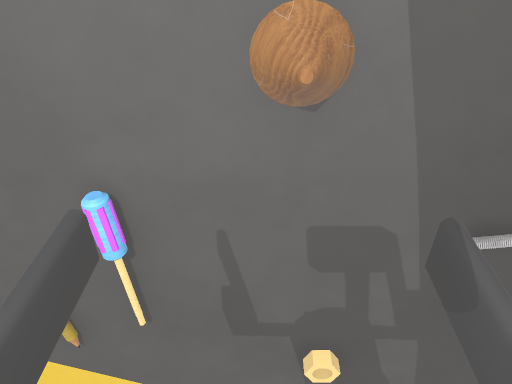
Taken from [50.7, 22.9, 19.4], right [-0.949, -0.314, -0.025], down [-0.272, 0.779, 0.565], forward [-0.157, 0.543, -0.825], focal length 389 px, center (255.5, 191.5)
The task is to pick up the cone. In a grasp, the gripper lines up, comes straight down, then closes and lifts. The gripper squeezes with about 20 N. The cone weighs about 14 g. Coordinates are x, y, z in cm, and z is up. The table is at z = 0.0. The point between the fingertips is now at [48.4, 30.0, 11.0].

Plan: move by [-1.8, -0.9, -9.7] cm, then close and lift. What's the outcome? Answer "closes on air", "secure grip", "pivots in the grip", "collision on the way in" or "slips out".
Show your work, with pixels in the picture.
Open fingertips: [205, 101] and [404, 104]
Their height above the table: 1.3 cm
Way in: clear.
The fingers overlap it by 1.1 cm from their tips.
They meet a corner or a slope.
That's too steep for friction to hold.
Answer: slips out
